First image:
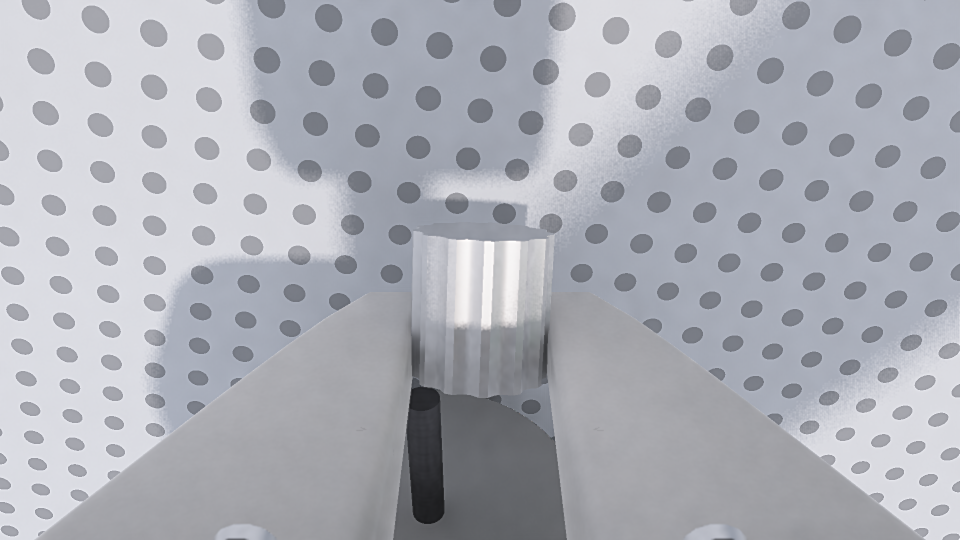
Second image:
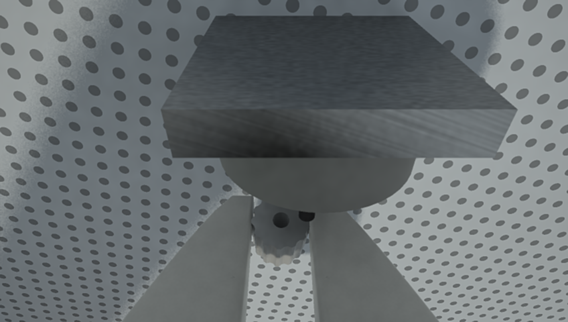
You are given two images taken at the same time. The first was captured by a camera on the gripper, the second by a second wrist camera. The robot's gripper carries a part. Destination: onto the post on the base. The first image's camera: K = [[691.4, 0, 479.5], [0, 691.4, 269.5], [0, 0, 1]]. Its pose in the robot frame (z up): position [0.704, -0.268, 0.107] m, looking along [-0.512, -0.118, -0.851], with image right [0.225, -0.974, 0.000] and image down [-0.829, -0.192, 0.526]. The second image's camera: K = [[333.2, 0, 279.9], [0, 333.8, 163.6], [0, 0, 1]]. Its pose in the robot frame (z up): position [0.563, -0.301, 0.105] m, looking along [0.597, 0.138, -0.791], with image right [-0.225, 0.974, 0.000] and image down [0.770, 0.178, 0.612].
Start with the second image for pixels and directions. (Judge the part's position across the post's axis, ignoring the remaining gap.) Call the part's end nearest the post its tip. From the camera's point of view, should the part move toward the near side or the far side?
Toward the near side.

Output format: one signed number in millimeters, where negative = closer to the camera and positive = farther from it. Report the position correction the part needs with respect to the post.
-1.0

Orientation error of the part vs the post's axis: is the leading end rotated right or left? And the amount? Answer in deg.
3° right

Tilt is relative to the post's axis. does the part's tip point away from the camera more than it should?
no
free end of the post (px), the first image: [422, 398]
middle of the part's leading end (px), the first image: [478, 372]
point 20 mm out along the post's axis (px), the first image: [415, 280]
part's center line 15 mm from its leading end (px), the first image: [482, 269]
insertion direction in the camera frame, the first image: [0.00, 0.85, 0.53]
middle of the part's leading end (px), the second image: [281, 220]
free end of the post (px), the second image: [306, 215]
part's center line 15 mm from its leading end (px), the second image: [279, 235]
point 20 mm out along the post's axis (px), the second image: [303, 255]
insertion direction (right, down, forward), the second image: [0.00, -0.79, -0.61]
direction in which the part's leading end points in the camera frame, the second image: [0.04, -0.52, -0.85]
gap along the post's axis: 3.6 mm
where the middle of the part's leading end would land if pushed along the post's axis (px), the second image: [281, 212]
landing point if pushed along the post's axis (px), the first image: [478, 391]
